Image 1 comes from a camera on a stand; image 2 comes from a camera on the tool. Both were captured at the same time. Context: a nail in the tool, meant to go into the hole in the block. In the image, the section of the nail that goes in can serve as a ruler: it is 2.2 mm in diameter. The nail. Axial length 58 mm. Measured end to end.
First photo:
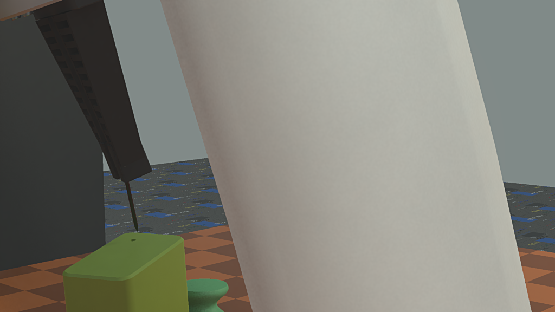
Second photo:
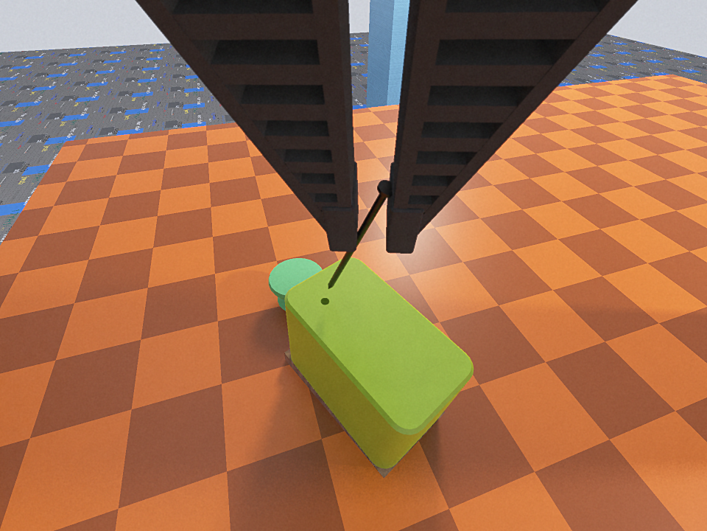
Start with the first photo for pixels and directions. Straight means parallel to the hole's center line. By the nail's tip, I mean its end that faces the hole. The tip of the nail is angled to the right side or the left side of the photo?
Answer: It is angled to the right side.
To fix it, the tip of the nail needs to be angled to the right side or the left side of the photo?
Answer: It needs to be angled to the left side.
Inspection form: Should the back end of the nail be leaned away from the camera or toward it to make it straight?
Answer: The back end should be leaned 16° away from the camera.
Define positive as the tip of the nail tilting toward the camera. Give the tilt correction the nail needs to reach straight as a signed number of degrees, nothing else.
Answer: 16
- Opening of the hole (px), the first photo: (133, 240)
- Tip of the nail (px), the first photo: (137, 231)
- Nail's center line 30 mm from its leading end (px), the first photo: (127, 185)
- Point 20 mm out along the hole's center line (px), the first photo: (130, 205)
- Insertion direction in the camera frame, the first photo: [0.05, 0.97, 0.22]
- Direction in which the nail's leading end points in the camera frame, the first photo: [0.10, 0.86, 0.50]
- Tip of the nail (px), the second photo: (328, 288)
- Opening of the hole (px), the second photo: (325, 301)
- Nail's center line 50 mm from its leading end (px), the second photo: (375, 207)
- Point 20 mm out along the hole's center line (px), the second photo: (326, 267)
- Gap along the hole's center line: 4.8 mm
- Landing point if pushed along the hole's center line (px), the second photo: (328, 296)
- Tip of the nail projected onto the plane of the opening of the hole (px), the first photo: (138, 239)
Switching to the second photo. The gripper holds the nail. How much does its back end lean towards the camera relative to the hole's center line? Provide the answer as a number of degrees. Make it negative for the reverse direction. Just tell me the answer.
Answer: 11
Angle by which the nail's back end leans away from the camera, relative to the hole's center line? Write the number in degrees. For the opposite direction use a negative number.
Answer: -11
